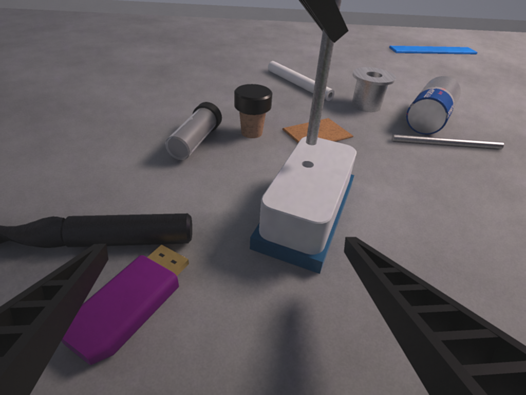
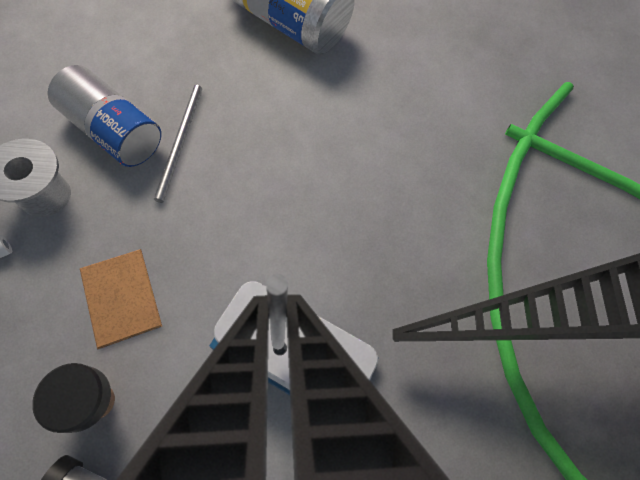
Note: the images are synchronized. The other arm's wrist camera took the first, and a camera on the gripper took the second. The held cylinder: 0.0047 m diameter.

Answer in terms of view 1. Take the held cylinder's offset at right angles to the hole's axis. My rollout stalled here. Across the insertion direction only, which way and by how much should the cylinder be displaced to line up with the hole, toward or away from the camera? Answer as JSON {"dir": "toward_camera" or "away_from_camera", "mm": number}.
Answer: {"dir": "toward_camera", "mm": 1}
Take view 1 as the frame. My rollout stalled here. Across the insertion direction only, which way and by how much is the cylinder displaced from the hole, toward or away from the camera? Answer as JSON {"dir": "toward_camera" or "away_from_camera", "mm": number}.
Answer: {"dir": "away_from_camera", "mm": 1}
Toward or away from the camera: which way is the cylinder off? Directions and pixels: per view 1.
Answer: Away from the camera
